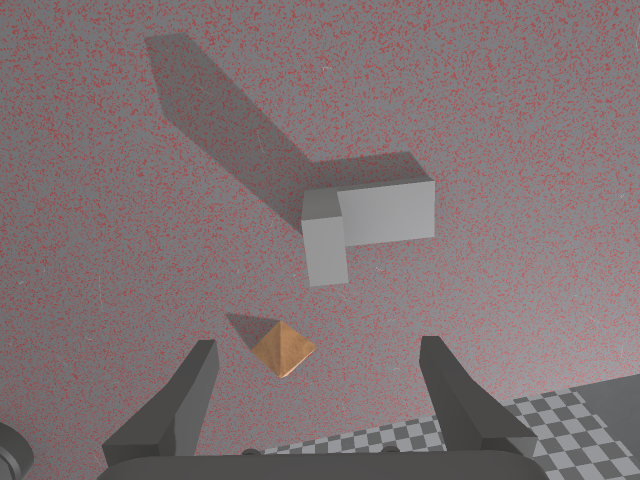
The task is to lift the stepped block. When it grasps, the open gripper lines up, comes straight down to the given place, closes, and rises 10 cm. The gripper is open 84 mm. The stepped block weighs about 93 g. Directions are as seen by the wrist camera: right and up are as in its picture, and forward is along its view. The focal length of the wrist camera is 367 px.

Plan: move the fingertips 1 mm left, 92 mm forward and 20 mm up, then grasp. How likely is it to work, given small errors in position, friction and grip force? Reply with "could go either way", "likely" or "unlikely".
could go either way

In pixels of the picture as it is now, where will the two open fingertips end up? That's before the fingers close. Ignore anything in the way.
(255, 279) and (381, 277)

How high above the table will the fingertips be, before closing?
43 mm

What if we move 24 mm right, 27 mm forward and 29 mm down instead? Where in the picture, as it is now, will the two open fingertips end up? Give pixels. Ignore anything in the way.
(282, 394) and (454, 391)

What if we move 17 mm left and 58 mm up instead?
(176, 212) and (379, 209)
